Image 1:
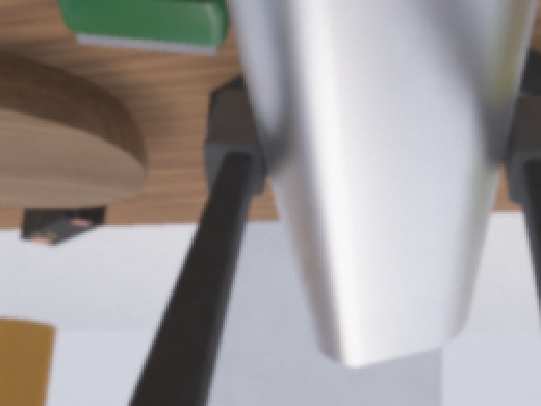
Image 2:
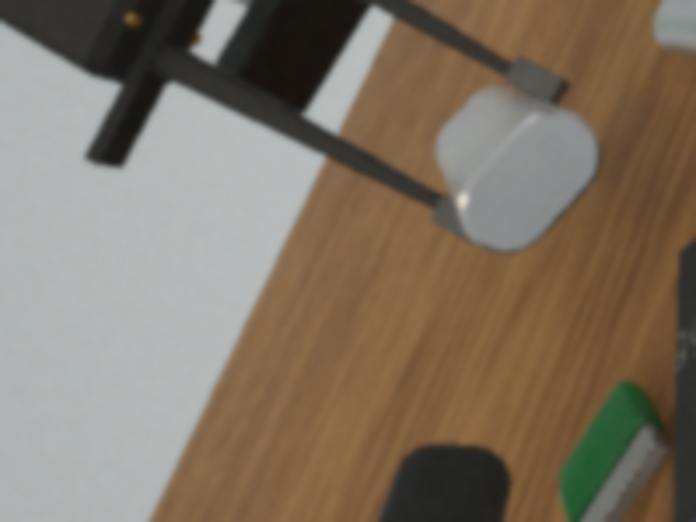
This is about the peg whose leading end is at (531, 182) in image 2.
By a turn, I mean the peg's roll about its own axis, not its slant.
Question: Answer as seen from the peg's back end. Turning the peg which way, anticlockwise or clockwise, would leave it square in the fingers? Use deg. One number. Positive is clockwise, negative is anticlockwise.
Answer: 15
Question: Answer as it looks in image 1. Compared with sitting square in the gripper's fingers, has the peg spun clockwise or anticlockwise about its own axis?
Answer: Anticlockwise
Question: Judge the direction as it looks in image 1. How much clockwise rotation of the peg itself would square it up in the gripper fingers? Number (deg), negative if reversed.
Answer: 15
